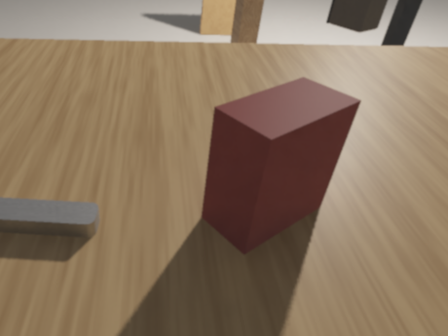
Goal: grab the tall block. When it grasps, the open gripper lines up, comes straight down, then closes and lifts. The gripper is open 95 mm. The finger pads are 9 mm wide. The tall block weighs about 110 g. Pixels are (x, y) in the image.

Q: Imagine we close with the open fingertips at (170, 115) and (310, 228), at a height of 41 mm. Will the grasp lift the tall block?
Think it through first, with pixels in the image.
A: Way in: clear.
The fingers overlap it by 22 mm from their tips.
Width at the pads: 31 mm
Once gripped, the pads press on it head-on.
Weight: about 110 g
Center of mass: (274, 163), 29 mm horizontally from the middle of where it's gripped
The pads can hold that.
Answer: Yes
